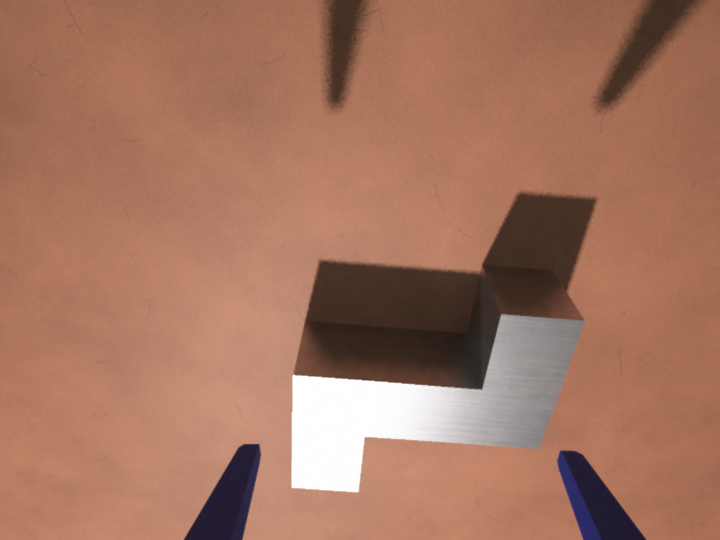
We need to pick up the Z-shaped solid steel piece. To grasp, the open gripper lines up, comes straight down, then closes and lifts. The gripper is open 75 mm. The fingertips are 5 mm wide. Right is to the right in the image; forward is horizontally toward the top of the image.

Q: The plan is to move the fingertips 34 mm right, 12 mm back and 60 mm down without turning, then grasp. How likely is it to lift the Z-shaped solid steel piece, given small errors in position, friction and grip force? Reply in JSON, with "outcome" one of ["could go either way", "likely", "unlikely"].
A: {"outcome": "could go either way"}

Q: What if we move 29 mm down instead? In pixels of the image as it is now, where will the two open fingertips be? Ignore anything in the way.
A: [279, 373] and [527, 377]

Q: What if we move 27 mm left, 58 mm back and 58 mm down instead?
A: [238, 436] and [420, 439]

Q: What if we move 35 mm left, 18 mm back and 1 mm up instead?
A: [137, 493] and [413, 500]
